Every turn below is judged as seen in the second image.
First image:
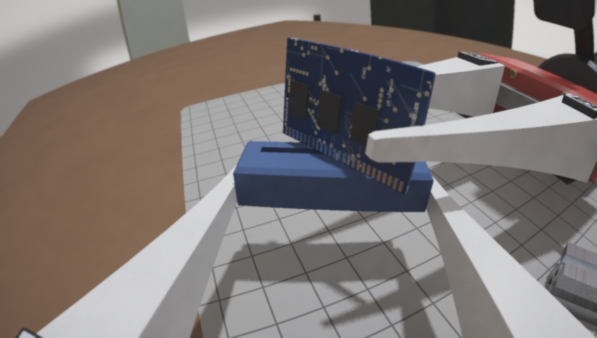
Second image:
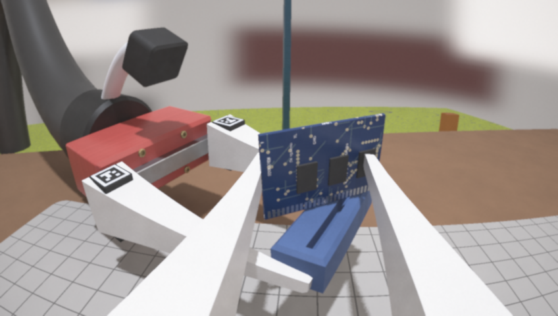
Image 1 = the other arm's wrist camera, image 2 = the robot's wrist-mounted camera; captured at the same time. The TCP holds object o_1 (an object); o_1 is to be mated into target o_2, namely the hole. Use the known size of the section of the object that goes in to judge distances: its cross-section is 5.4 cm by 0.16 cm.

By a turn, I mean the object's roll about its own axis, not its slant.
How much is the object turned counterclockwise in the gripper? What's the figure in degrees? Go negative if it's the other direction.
26
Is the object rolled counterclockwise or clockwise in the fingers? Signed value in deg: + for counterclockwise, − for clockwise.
26
